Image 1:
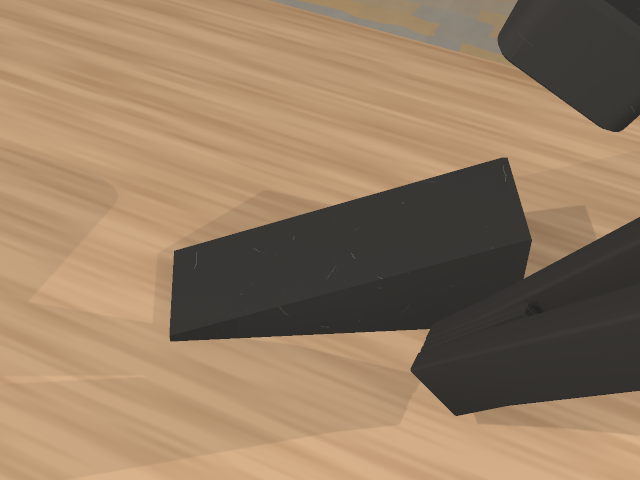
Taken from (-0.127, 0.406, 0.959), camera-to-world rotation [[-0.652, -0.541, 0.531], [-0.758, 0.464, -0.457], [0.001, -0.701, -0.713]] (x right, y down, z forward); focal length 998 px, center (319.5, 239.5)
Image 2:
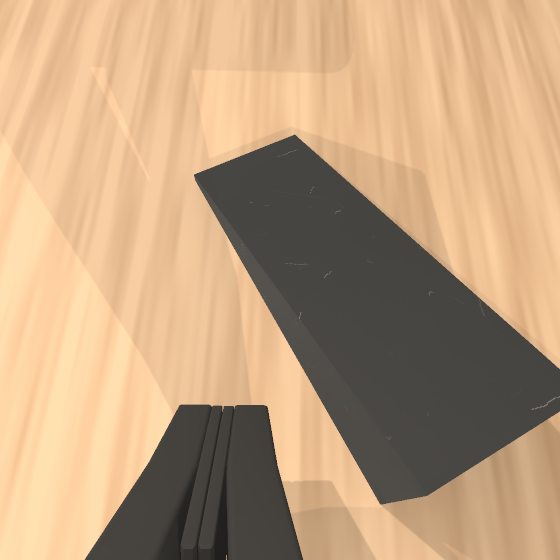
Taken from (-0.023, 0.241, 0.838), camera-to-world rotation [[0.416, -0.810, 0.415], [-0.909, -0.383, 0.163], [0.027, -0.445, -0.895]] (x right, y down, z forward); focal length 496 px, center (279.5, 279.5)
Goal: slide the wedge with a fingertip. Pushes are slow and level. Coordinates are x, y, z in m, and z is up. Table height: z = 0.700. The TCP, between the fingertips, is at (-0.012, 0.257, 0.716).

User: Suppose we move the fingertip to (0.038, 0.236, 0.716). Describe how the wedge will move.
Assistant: It slides along with almost no turn.
